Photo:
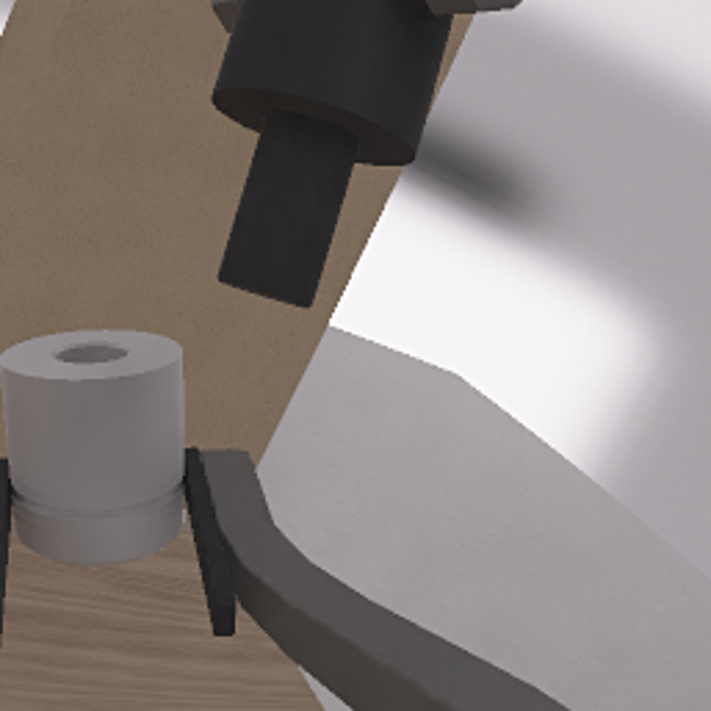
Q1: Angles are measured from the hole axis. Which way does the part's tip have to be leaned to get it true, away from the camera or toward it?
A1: Away

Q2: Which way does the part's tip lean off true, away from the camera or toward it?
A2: Toward

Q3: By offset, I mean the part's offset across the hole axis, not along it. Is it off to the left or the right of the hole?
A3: right

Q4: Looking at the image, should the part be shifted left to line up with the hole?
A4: Yes

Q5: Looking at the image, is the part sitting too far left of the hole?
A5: No

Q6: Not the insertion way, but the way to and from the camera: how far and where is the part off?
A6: 30 mm too close to the camera

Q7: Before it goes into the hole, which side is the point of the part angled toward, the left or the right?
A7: It's angled toward the left.

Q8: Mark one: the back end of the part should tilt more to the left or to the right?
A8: left
